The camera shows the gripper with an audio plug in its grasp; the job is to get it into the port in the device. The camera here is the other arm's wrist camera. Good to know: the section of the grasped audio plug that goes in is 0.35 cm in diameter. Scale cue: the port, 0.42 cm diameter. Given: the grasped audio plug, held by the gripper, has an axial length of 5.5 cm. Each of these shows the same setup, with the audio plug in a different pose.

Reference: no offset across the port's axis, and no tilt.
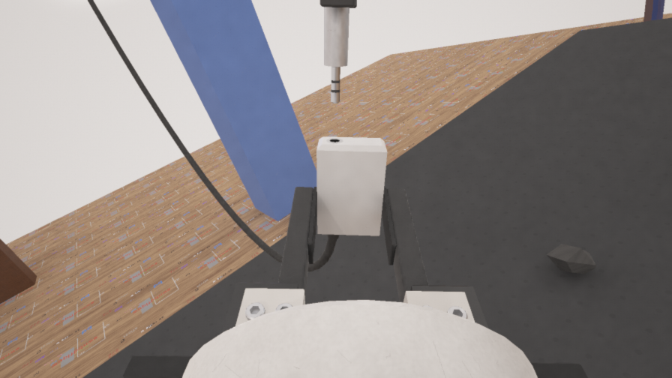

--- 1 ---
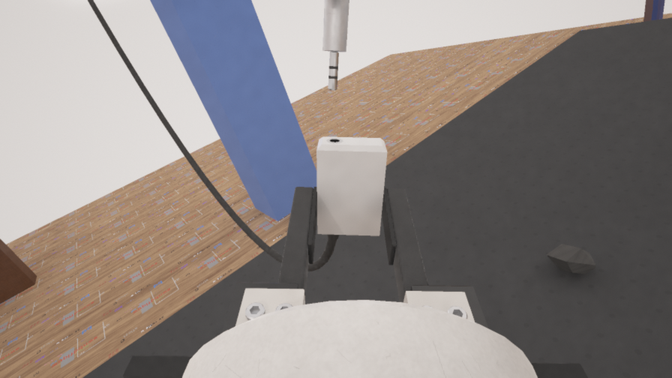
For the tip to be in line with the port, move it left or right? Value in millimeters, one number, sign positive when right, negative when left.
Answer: 1.1
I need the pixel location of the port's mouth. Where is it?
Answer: (334, 140)
